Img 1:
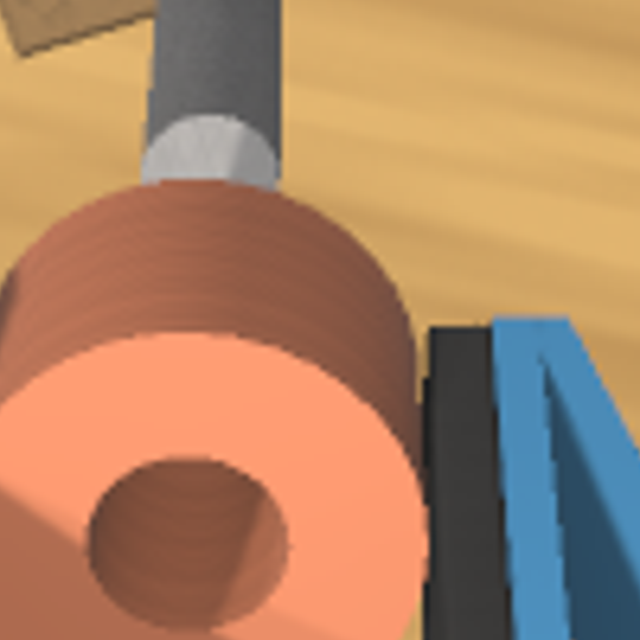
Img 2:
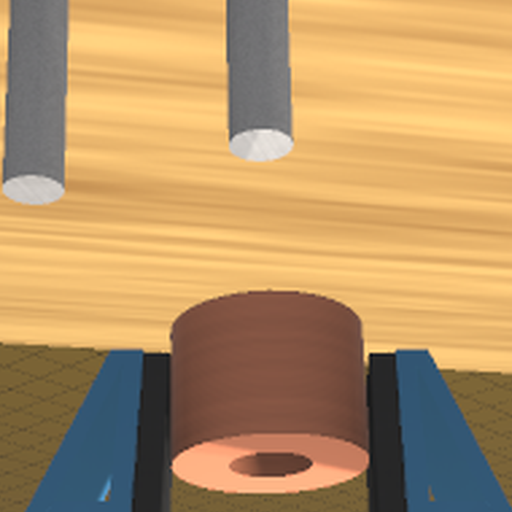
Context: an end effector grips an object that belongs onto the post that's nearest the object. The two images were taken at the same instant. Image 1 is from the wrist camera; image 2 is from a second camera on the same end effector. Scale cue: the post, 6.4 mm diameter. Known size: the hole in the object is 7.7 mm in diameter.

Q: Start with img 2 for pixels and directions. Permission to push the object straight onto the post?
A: Yes. It's lined up and straight, so push it straight on.
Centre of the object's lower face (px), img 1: [198, 374]
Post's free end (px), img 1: [210, 178]
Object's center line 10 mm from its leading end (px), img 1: [191, 497]
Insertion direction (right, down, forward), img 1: [0.03, -0.46, 0.89]
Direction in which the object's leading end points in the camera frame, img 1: [0.03, -0.46, 0.89]
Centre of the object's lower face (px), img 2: [266, 328]
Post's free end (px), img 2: [261, 145]
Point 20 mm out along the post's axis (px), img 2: [266, 332]
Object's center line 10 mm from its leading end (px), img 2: [269, 428]
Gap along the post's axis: 19.4 mm
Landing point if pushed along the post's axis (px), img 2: [261, 147]
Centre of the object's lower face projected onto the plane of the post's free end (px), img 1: [209, 171]
